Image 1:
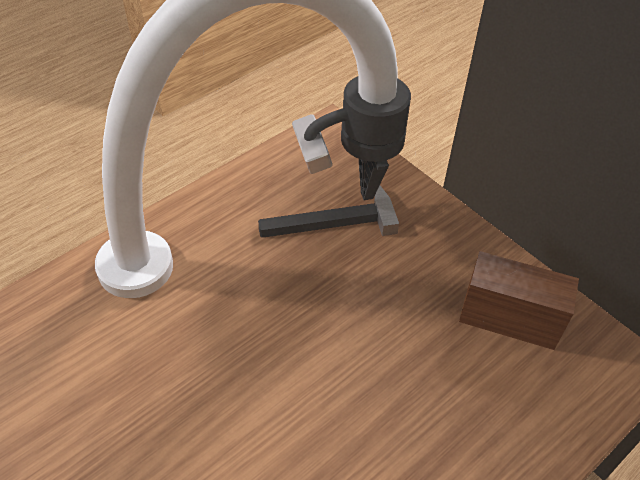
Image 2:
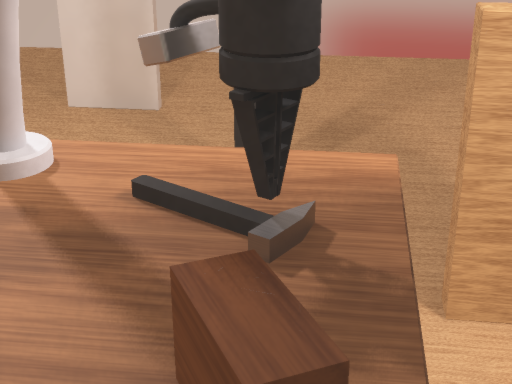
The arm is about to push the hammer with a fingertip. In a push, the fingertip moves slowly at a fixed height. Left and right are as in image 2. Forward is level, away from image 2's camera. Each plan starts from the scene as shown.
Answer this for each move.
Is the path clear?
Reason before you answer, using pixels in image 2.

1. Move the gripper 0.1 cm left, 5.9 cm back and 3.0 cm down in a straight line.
Path of the gripper's tip: (268, 195) to (268, 266)
Height above the table: 3.2 cm to 0.1 cm
After 2.5 cm, a finger hits the hammer at (275, 222).
Answer: No

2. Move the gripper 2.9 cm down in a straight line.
Path of the gripper's tip: (268, 195) to (268, 228)
Height above the table: 3.2 cm to 0.2 cm
After 1.8 cm, a finger hits the hammer at (260, 214).
Answer: No

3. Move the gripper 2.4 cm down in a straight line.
Path of the gripper's tip: (268, 195) to (268, 223)
Height above the table: 3.2 cm to 0.7 cm
After 1.7 cm, a finger hits the hammer at (260, 213).
Answer: No
